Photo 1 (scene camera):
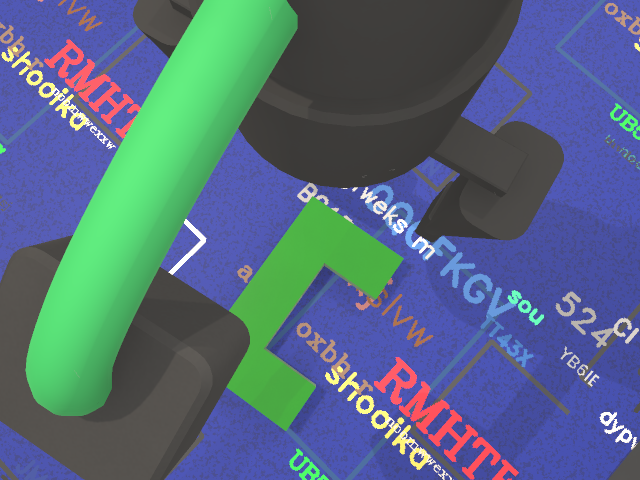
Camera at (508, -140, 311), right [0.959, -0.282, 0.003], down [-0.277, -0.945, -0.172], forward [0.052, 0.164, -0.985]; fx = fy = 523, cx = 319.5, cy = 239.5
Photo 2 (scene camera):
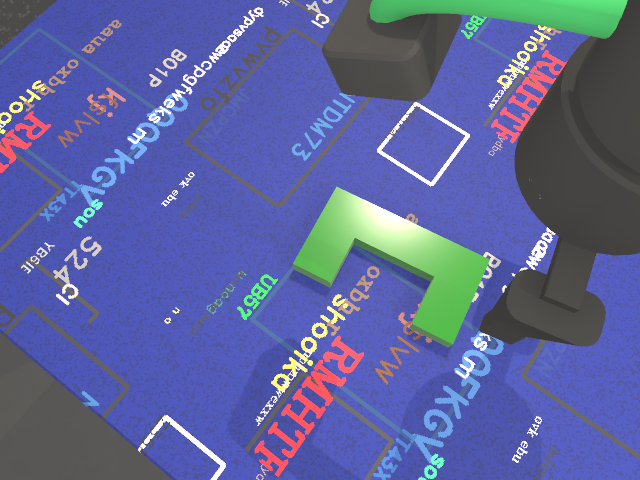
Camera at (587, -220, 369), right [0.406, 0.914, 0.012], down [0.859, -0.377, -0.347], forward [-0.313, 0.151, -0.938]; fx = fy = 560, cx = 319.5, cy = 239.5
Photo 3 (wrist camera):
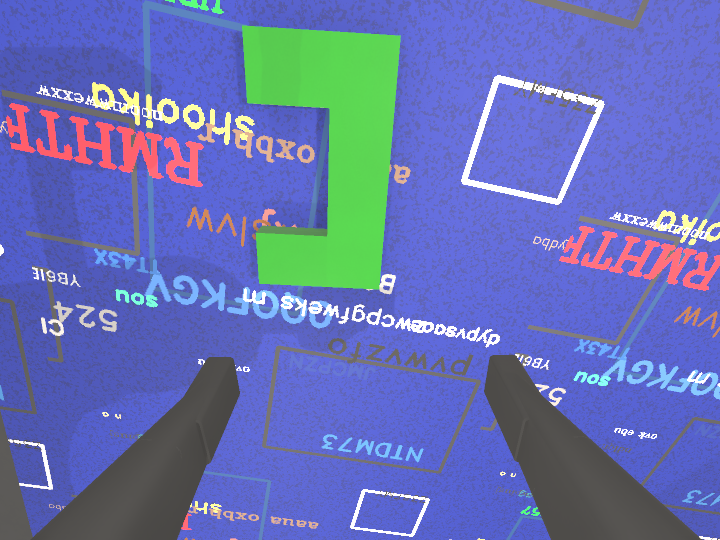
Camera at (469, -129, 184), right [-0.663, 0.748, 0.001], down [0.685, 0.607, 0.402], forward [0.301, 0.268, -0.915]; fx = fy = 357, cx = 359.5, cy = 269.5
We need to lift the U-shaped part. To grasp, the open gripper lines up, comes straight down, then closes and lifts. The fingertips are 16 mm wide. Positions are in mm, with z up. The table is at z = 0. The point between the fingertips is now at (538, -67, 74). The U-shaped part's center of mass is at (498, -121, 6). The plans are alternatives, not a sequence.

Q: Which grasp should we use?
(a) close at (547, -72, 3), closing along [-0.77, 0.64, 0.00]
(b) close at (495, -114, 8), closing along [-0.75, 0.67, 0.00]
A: (b)
